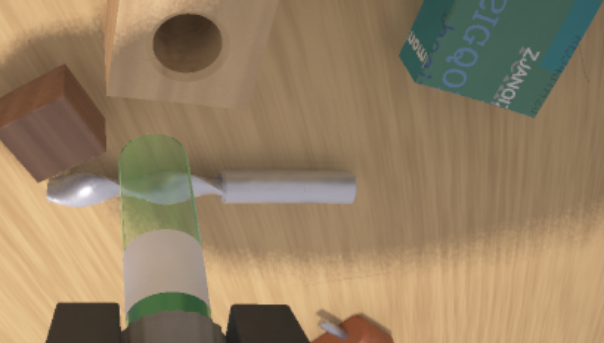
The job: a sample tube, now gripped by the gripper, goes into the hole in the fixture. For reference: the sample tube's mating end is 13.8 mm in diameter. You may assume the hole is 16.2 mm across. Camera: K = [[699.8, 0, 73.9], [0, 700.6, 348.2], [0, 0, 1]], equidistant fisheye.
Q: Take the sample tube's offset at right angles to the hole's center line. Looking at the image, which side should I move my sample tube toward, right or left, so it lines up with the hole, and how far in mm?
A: Right, 11.3 mm

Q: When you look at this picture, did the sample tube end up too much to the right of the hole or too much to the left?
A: left

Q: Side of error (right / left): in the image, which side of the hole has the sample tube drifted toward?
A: Left

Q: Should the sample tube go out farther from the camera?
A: No

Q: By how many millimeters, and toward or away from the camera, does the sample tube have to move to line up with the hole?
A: 4.8 mm toward the camera.
